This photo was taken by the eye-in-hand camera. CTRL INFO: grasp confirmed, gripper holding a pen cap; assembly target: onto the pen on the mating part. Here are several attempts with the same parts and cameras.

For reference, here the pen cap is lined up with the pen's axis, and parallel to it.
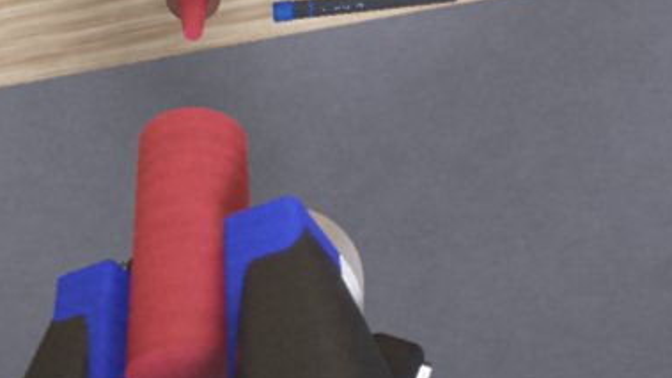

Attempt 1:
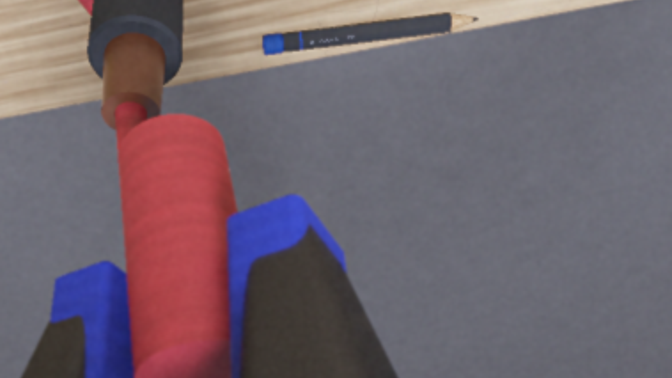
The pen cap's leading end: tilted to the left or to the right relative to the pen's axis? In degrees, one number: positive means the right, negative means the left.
-6
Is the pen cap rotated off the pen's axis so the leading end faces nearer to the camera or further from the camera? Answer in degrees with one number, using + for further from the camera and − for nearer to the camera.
3
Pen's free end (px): x=128, y=155

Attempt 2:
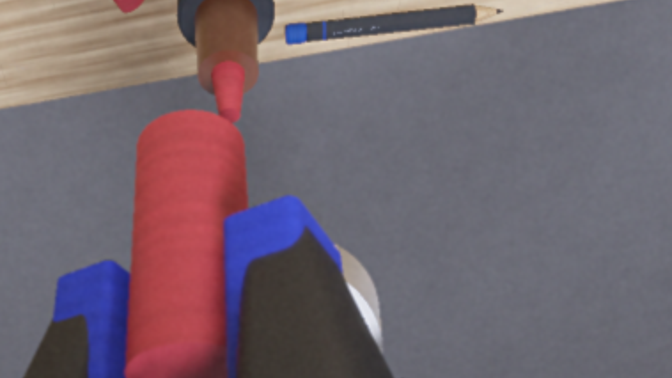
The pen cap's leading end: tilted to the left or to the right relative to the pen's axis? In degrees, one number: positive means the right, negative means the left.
-1
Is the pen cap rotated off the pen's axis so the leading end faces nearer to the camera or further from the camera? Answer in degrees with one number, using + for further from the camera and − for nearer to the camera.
2
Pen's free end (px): x=229, y=115

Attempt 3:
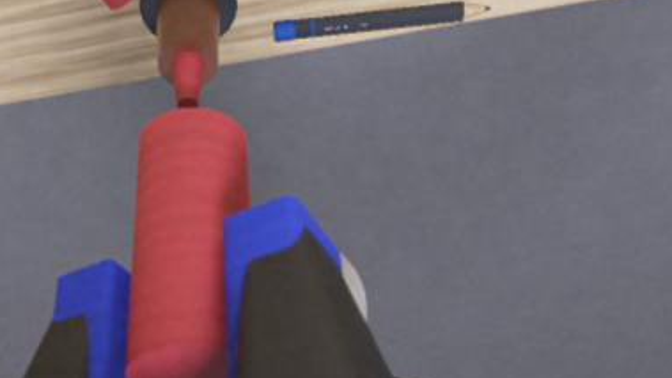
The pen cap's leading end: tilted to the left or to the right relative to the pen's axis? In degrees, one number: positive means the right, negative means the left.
0
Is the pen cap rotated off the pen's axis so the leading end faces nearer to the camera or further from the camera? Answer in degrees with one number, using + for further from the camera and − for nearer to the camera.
0
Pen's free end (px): x=187, y=105

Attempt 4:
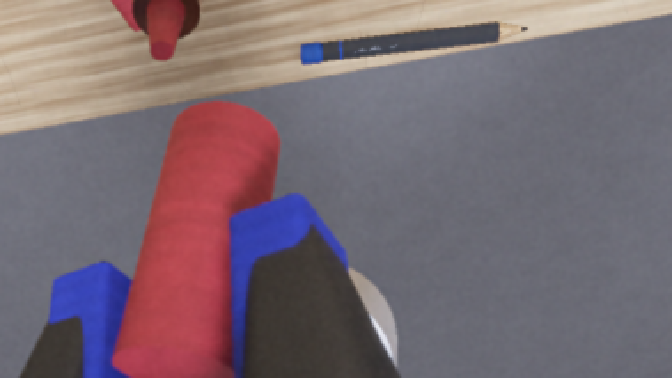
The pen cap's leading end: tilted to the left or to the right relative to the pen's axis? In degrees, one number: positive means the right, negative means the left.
8
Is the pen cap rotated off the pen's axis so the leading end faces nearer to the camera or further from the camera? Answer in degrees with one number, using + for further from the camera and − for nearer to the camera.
-7
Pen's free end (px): x=161, y=51

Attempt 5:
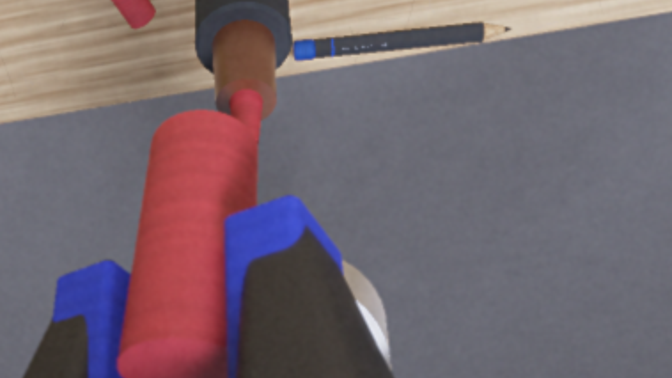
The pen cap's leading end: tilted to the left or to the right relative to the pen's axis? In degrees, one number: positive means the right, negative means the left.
4
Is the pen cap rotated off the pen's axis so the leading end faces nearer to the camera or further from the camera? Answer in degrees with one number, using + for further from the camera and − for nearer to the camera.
2
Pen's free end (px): x=247, y=143

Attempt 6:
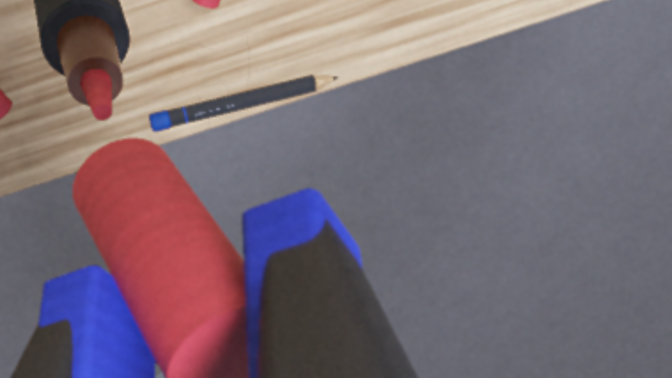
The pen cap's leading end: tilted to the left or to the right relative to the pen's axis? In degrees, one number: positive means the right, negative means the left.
-12
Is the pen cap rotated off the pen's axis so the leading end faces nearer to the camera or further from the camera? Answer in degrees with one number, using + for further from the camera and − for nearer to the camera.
2
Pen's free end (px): x=102, y=112

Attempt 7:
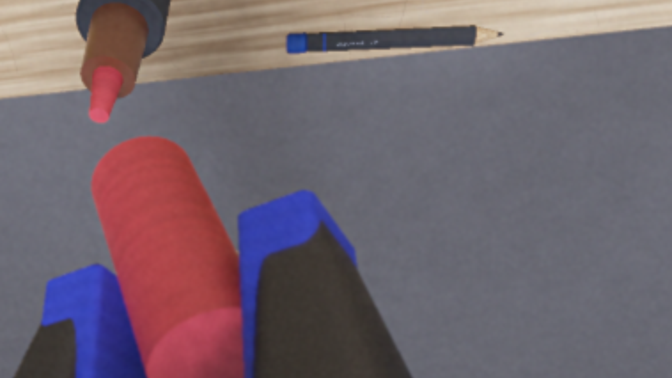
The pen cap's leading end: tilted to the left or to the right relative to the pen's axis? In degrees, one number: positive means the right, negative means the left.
-18
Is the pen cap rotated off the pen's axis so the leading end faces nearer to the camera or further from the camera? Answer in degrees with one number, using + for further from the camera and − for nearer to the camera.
19
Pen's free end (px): x=99, y=115
